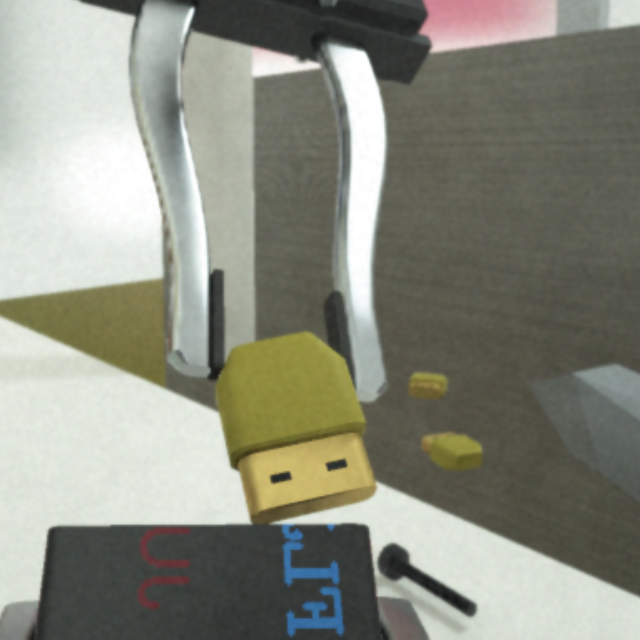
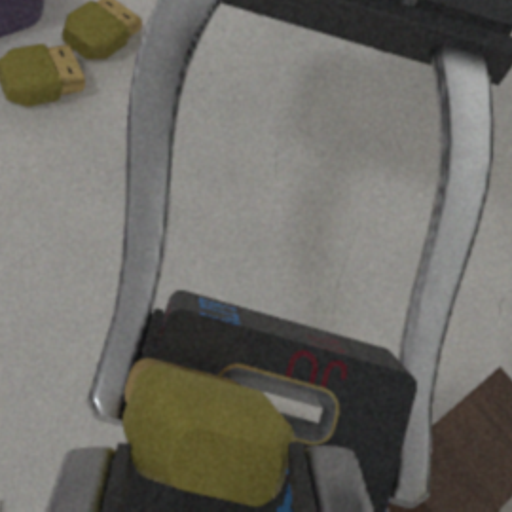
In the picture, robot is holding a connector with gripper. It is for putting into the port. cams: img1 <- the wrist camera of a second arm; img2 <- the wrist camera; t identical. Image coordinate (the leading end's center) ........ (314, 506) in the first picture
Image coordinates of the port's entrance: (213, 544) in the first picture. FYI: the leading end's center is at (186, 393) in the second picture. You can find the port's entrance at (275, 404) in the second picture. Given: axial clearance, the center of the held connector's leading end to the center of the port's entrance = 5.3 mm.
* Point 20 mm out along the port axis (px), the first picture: (213, 410)
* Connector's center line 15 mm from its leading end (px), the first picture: (288, 412)
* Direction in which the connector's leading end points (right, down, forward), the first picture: [0.21, 0.79, -0.57]
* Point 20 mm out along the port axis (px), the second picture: (290, 449)
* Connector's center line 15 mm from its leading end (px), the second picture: (206, 431)
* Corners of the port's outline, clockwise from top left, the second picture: (224, 362), (340, 395), (326, 446), (210, 413)
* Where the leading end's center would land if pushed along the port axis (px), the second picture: (185, 383)
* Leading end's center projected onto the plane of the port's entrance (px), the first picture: (317, 544)
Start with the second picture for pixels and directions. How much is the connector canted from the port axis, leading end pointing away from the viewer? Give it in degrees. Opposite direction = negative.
-5
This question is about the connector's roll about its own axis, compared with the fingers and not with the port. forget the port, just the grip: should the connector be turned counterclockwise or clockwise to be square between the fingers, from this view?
counterclockwise
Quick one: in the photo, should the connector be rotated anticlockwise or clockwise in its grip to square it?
It should be rotated anticlockwise in its grip.
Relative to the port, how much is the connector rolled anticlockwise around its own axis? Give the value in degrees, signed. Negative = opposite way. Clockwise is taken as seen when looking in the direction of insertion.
-2
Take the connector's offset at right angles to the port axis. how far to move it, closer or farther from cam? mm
farther, 6.0 mm
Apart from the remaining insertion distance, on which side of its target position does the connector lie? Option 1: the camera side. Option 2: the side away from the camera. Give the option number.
1
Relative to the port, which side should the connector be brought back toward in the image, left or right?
Right
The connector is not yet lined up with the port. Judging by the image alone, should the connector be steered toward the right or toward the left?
Toward the right
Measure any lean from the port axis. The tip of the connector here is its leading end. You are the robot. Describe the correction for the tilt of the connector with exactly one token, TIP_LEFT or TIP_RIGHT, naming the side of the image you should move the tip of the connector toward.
TIP_RIGHT
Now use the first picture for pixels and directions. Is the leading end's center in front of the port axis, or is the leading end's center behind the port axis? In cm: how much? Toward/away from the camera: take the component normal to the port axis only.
0.18 cm behind
